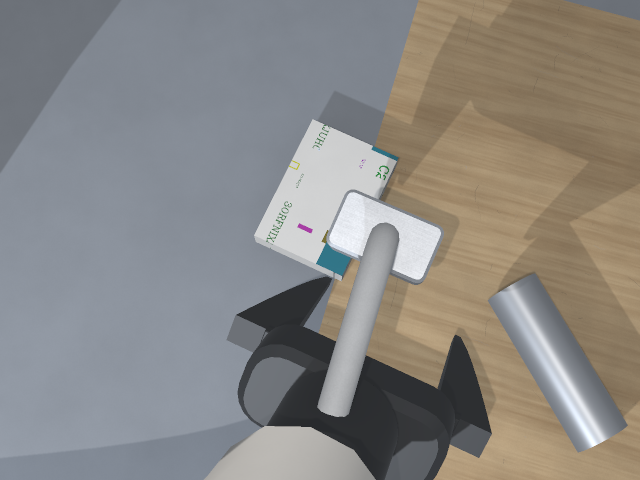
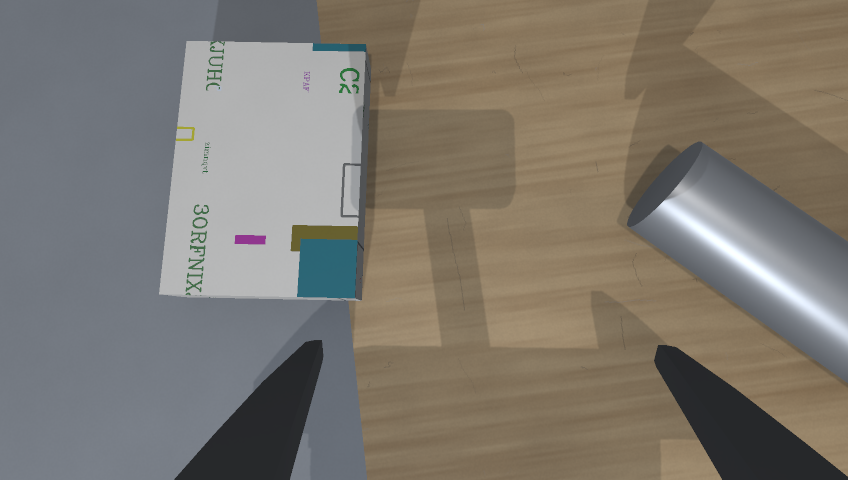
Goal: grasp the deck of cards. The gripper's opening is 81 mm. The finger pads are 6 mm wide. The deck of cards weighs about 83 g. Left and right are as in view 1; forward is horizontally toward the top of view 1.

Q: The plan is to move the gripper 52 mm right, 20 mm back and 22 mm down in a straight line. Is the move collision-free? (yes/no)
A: yes
